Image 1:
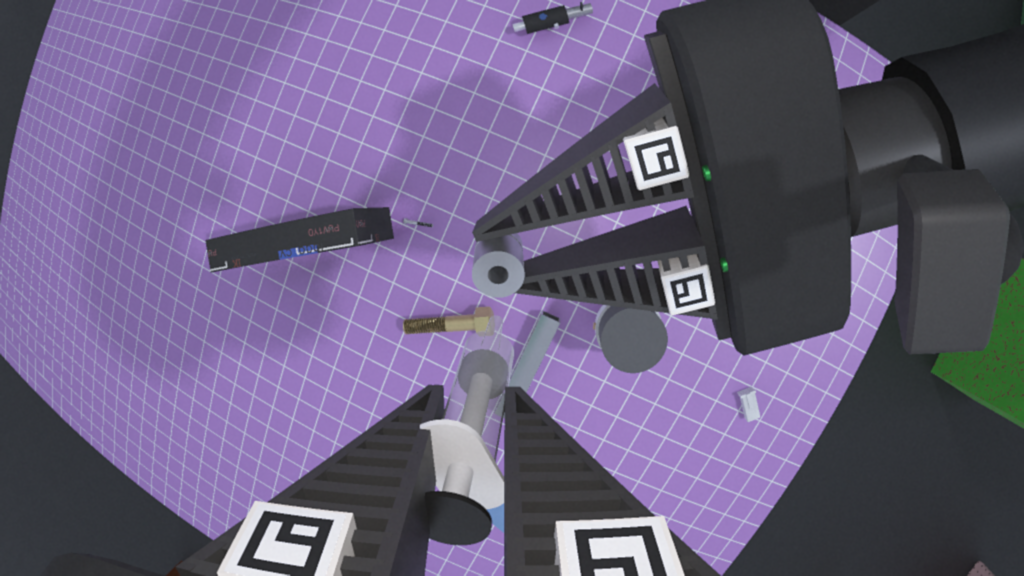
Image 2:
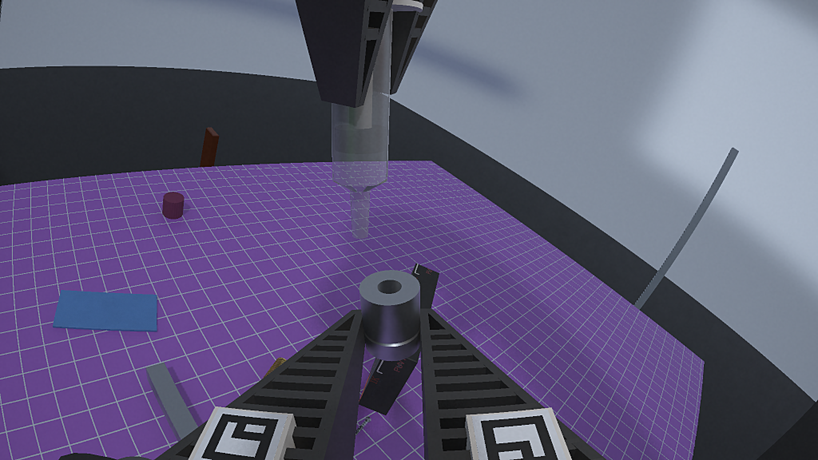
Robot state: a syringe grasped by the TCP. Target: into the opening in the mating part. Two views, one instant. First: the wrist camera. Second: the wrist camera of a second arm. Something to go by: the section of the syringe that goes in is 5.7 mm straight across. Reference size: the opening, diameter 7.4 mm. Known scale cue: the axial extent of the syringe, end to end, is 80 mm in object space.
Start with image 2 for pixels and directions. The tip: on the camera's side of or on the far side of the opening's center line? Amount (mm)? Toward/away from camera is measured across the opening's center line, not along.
4 mm to the far side
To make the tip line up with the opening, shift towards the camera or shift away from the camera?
Towards
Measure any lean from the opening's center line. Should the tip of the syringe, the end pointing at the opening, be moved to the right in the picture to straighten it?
Yes
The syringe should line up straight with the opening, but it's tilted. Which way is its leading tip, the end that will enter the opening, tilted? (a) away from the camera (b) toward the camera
b
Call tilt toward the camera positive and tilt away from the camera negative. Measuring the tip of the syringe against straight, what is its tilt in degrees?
+5.2°
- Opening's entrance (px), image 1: (498, 275)
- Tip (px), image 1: (496, 321)
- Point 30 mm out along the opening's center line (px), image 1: (496, 323)
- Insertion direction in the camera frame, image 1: [-0.01, -0.50, 0.86]
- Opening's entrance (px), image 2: (389, 286)
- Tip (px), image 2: (360, 235)
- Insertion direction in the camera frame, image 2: [0.02, 0.89, 0.46]
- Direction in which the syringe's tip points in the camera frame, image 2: [-0.04, 0.93, 0.37]
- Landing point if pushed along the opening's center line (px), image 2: (364, 280)
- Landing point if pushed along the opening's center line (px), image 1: (497, 296)
